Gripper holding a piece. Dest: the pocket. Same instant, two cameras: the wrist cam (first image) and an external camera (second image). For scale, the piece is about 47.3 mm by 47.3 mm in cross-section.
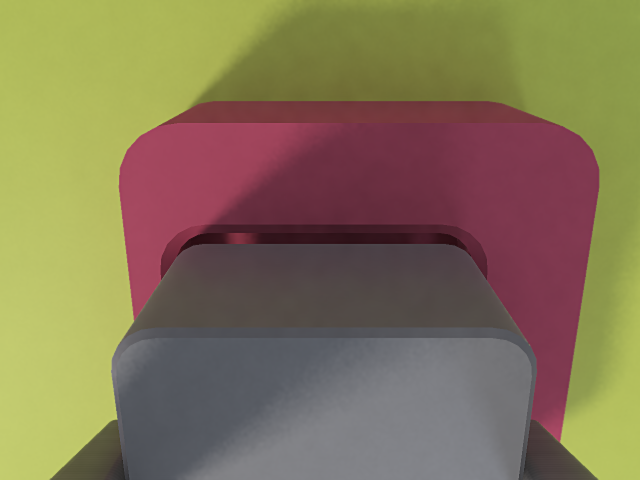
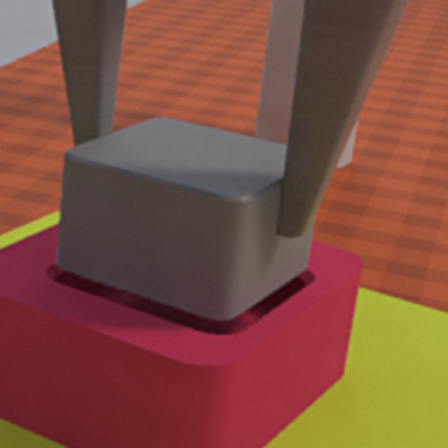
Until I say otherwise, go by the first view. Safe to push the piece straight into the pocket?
Yes. It's lined up and straight, so slide it straight in.
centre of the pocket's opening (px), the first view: [323, 371]
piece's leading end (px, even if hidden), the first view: [324, 377]
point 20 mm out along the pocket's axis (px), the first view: [323, 449]
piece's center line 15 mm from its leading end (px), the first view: [324, 434]
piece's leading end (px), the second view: [182, 266]
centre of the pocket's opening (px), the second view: [181, 273]
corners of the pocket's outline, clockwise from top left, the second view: [44, 274], [147, 224], [314, 273], [224, 336]
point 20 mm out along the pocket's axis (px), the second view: [190, 196]
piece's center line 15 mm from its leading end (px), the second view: [188, 208]
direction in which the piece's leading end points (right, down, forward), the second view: [-0.05, 0.94, 0.35]
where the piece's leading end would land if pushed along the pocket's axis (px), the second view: [181, 273]
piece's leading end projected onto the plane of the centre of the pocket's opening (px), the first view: [324, 370]
